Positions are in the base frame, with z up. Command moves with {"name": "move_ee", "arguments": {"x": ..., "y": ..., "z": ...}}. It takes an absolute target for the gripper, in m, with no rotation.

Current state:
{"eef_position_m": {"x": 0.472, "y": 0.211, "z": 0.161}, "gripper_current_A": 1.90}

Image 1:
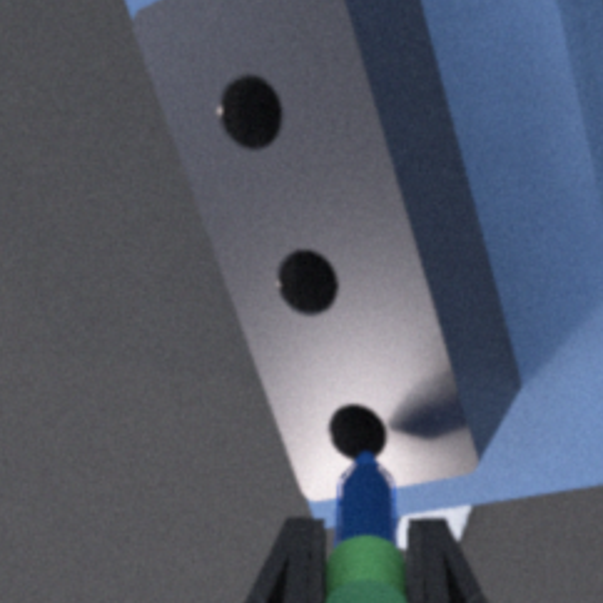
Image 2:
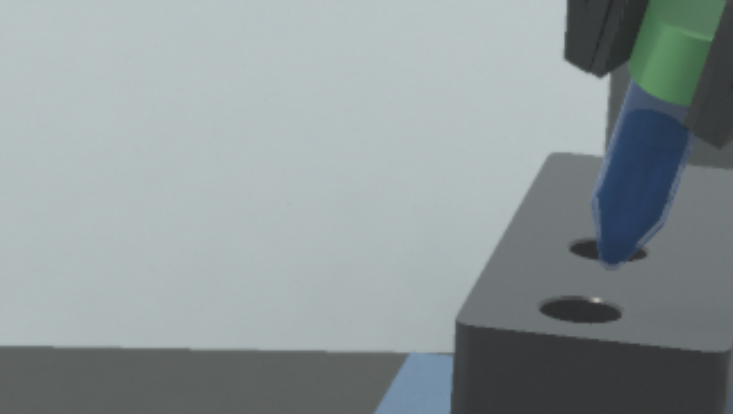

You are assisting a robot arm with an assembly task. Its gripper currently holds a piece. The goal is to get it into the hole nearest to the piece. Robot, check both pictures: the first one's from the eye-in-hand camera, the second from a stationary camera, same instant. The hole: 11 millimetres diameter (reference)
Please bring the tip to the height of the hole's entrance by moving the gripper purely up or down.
{"name": "move_ee", "arguments": {"x": 0.472, "y": 0.211, "z": 0.154}}
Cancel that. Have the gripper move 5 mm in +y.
{"name": "move_ee", "arguments": {"x": 0.472, "y": 0.216, "z": 0.161}}
